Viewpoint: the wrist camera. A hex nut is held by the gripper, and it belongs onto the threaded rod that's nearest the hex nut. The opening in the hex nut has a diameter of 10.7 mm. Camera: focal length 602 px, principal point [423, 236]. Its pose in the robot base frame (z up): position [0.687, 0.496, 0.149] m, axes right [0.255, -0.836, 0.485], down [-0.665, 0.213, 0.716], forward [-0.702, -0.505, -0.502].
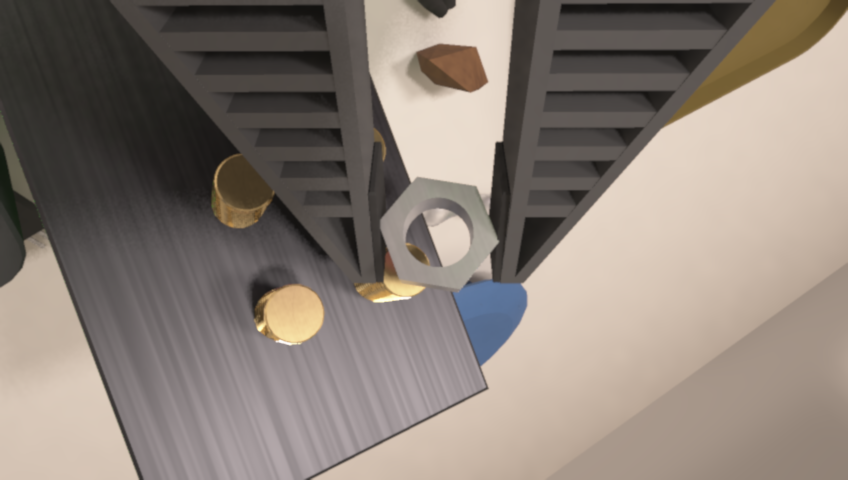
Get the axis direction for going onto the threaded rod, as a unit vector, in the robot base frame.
[-0.83, -0.15, -0.54]
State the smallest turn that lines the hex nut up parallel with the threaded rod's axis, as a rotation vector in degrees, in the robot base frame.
[12, -7, -16]
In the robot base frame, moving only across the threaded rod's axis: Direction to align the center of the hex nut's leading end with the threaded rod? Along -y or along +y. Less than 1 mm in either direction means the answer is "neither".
+y
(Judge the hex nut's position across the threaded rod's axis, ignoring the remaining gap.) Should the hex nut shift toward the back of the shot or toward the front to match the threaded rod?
Toward the front
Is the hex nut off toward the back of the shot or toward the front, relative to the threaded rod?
Toward the back
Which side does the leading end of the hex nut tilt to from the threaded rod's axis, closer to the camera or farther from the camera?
Farther
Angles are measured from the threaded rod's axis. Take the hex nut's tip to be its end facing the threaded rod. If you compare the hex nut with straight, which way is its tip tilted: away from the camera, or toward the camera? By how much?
Away from the camera, 20 degrees
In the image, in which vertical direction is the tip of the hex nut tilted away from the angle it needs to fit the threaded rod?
Down
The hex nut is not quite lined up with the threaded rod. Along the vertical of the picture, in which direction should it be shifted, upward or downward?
Downward
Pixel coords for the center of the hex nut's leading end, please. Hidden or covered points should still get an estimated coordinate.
[437, 240]
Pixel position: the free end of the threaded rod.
[405, 270]
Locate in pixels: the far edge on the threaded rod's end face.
[430, 262]
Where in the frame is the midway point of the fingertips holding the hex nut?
[437, 255]
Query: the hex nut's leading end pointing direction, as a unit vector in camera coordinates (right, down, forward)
[0.01, 0.15, 0.99]
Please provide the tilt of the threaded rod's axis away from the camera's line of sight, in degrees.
19 degrees
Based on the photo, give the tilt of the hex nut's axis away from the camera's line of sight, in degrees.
9 degrees
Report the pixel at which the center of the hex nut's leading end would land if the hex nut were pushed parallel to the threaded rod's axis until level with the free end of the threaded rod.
[420, 246]
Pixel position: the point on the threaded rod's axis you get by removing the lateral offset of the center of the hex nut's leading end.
[422, 266]
